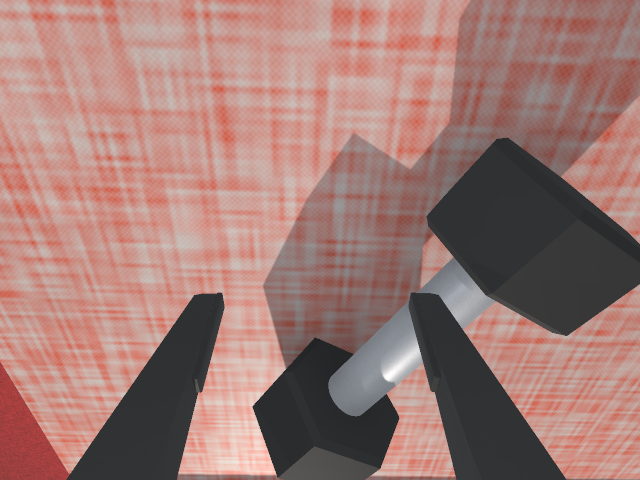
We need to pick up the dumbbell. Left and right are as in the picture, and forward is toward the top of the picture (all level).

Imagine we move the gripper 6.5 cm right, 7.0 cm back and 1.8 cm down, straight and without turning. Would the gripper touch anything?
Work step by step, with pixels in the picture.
Path of the gripper's tip: (316, 299) to (470, 392)
Height above the table: 7.3 cm to 5.5 cm
Nothing is in the way.
Answer: No.

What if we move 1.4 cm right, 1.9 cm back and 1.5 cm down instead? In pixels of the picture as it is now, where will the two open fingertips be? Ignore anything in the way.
(278, 310) and (433, 310)

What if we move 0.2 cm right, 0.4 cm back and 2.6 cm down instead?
(246, 257) and (400, 257)
